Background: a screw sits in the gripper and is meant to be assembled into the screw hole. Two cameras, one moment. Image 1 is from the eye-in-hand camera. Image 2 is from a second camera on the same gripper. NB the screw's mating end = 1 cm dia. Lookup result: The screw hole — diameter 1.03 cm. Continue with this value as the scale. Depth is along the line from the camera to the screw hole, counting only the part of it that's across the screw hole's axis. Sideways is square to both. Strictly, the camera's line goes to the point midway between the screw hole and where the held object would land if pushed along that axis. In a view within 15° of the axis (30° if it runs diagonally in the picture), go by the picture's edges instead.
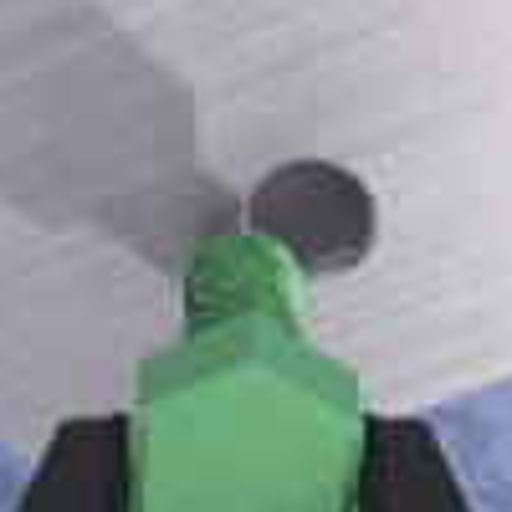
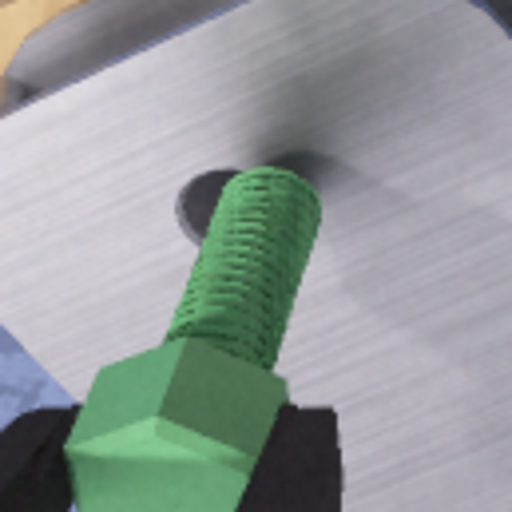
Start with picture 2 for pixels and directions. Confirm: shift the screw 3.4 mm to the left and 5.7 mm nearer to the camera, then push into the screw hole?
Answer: No. That move goes the wrong way. Tilt the screw's back end 3° to the right and 5° nearer to the camera, pivoting on its tip. Move the screw 3.4 mm to the left and 5.7 mm further from the camera. Then slide it straight in.
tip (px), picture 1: [243, 282]
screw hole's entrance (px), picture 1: [308, 220]
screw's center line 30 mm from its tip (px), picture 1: [244, 440]
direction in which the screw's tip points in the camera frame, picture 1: [0.04, -0.41, 0.91]
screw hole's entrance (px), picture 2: [234, 214]
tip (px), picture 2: [273, 203]
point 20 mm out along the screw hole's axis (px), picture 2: [192, 348]
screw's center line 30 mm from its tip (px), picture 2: [189, 436]
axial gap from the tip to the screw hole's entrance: 3.9 mm
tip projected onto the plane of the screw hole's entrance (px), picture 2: [280, 179]
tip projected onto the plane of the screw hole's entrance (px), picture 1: [247, 263]
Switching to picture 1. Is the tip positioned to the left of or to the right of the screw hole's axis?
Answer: left
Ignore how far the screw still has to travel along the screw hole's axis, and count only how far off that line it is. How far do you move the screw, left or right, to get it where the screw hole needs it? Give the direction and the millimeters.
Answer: 4.6 mm right
